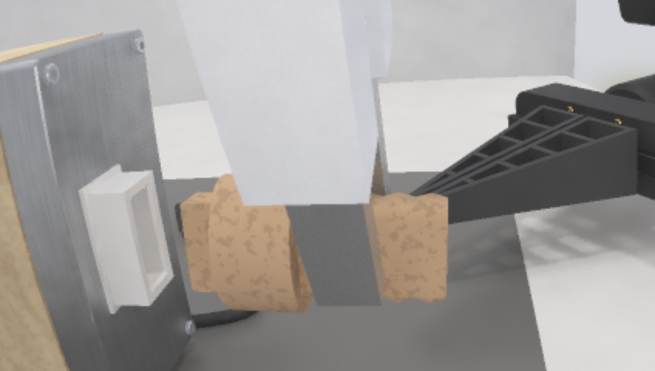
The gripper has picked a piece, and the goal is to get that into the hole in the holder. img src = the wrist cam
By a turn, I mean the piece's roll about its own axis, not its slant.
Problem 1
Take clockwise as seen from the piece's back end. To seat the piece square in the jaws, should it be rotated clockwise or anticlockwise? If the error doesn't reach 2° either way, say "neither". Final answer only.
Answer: anticlockwise

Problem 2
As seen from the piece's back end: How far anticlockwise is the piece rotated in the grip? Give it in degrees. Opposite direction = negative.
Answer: -28

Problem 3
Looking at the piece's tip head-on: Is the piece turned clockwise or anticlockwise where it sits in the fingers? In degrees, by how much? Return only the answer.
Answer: anticlockwise, 28°
